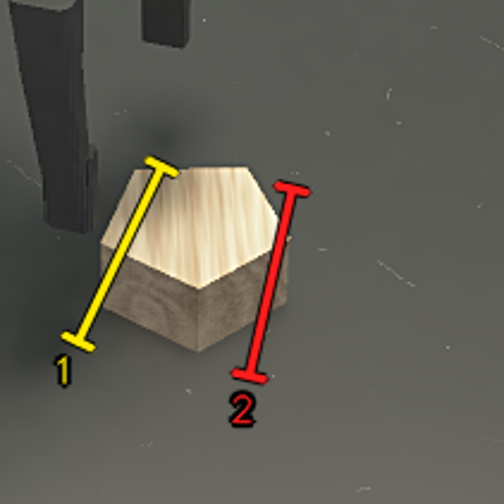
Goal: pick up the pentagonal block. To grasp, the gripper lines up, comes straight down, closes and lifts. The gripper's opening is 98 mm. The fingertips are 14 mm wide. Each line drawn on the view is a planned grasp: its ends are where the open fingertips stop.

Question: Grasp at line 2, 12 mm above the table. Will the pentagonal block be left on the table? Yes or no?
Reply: Yes
